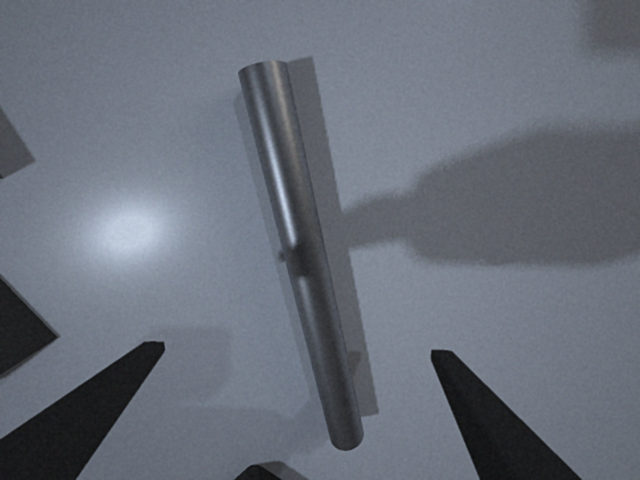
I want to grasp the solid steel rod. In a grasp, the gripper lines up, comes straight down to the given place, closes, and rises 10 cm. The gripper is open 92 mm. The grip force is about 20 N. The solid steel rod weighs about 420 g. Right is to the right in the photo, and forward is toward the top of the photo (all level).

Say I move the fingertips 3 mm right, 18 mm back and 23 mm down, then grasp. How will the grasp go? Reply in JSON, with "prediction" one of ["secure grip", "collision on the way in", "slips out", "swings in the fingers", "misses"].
{"prediction": "misses"}

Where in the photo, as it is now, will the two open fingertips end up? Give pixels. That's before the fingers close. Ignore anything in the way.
(205, 348) and (416, 355)
